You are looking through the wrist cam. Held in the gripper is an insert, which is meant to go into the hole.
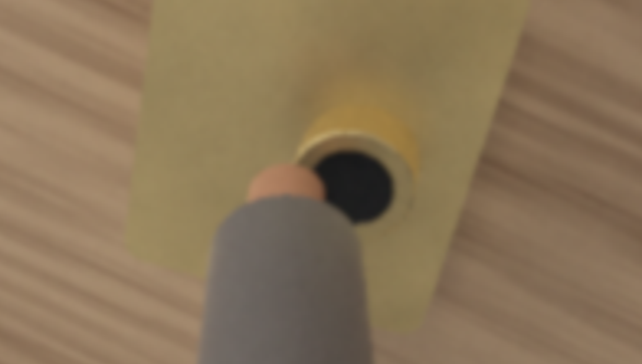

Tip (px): (286, 195)
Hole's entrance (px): (351, 188)
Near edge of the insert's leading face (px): (296, 165)
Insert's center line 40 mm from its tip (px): (285, 329)
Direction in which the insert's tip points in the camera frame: [0.04, -0.54, 0.84]
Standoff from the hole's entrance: 5.5 mm
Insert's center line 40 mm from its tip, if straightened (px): (233, 326)
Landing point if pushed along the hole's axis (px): (292, 180)
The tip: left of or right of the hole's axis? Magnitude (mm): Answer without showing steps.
Left, 10.8 mm
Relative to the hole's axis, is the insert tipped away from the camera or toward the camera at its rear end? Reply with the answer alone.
Toward
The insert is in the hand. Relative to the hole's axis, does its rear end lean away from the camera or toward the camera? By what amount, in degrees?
Toward, 3.5°
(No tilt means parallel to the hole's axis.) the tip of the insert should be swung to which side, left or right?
right
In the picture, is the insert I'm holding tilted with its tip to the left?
Yes
